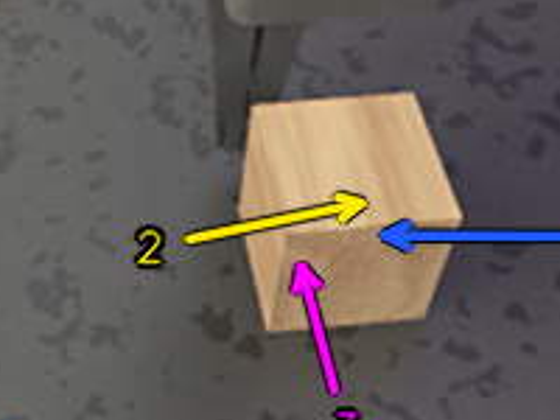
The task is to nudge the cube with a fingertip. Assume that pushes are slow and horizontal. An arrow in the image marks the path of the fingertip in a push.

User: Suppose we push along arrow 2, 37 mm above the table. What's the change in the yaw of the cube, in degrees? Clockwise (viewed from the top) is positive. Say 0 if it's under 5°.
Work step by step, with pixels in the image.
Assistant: The push goes from [189, 239] to [361, 203].
In the image, it goes mostly right.
The center of mass is at [339, 213]. Projected to the push's height, it's at [347, 181].
The push's line passes below the center of mass.
Pushing right, below the center of mass, turns it counterclockwise.
Answer: -23
